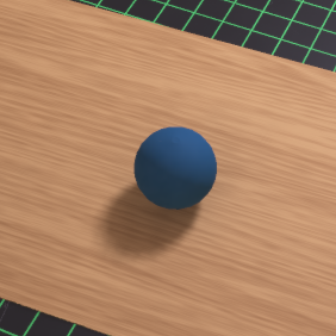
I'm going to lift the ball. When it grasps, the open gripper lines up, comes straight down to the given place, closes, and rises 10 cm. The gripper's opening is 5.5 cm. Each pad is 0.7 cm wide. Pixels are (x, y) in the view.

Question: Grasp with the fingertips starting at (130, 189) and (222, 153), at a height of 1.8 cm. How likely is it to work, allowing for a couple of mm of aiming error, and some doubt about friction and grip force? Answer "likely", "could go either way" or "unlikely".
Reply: likely
